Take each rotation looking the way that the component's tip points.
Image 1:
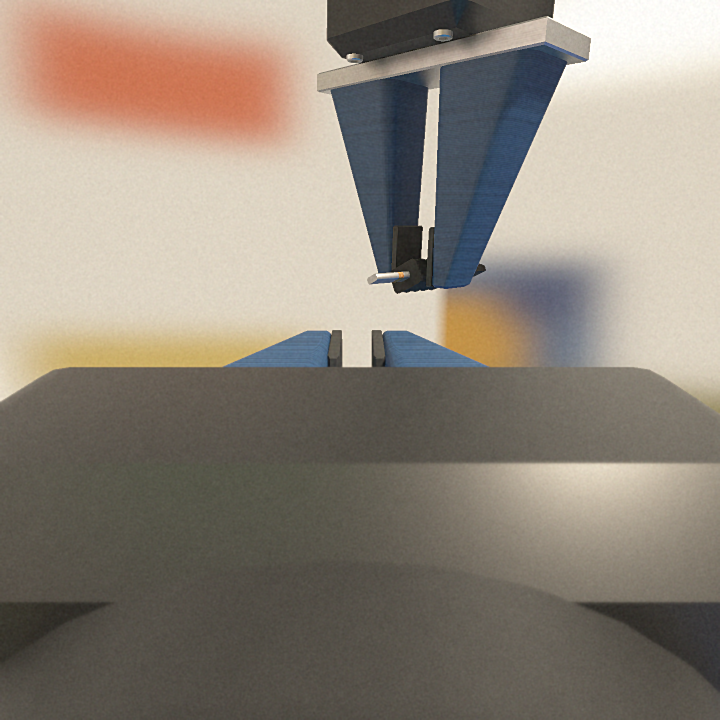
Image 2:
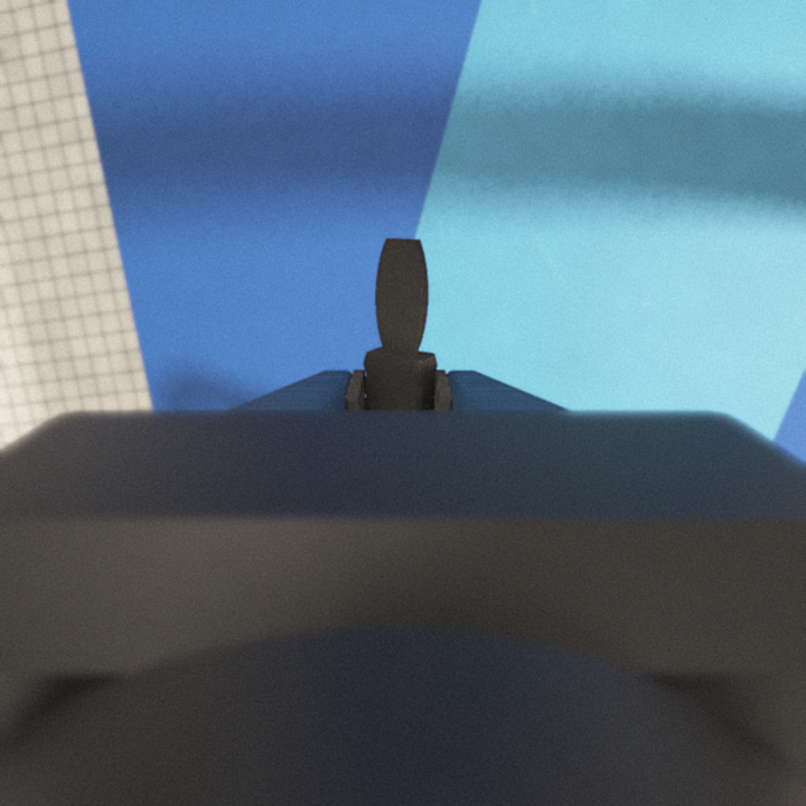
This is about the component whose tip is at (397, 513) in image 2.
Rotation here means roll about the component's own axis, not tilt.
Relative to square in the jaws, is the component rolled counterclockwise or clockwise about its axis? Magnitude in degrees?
27.3° clockwise
